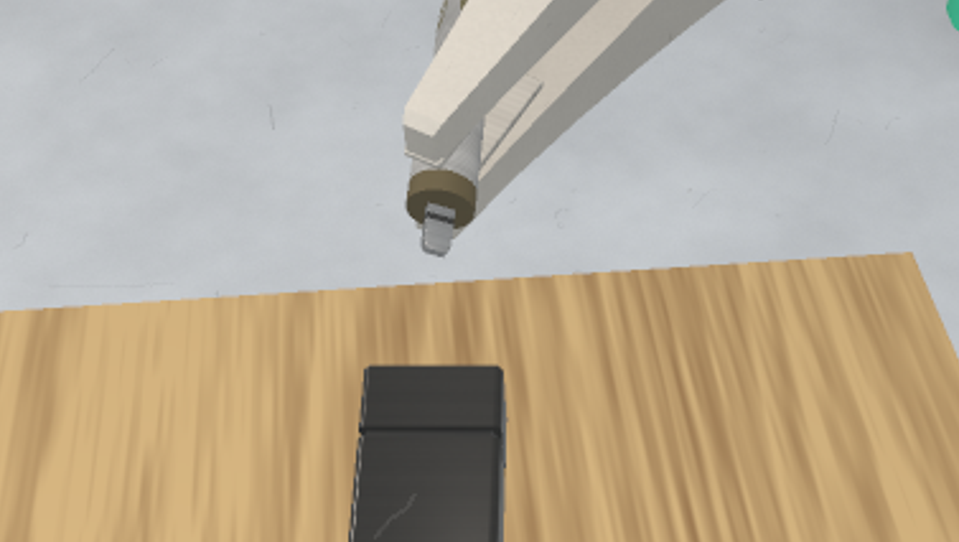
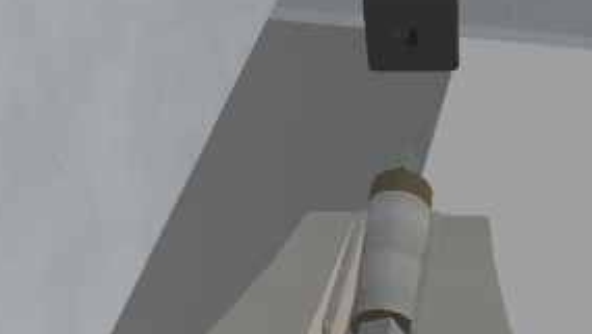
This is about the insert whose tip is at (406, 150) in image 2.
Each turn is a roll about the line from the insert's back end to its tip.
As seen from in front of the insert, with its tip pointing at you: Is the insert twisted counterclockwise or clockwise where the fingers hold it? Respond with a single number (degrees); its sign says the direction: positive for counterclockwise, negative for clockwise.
-22
